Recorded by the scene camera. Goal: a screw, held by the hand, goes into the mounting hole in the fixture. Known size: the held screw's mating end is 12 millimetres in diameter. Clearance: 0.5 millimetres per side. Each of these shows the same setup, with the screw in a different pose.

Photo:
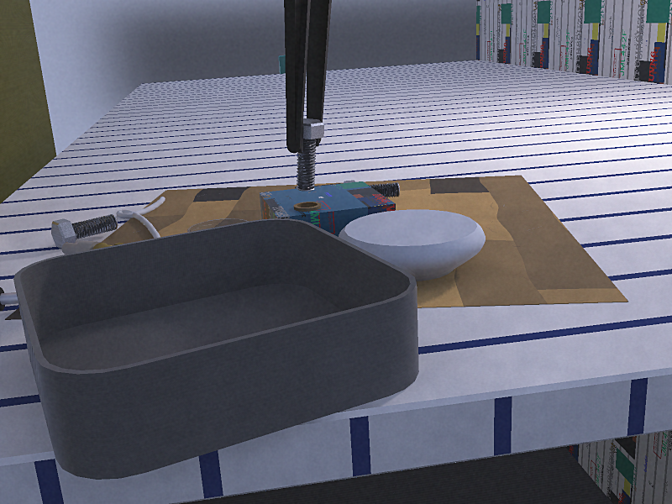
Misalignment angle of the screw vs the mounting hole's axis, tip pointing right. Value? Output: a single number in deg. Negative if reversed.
-5.6
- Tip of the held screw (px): (305, 188)

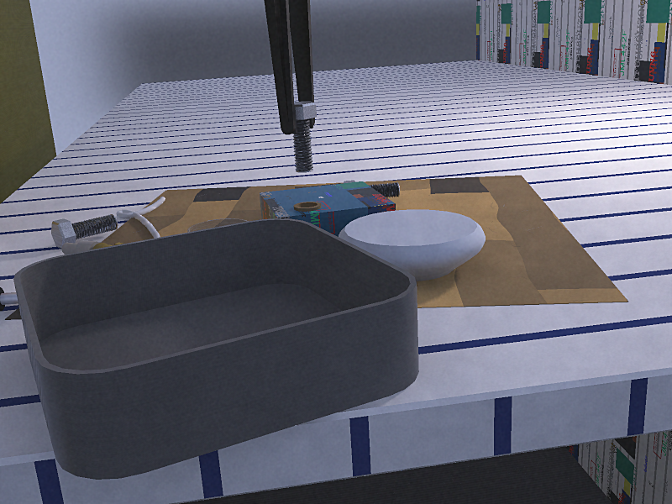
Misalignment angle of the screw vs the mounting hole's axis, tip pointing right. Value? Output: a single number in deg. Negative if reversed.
0.3
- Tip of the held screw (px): (304, 170)
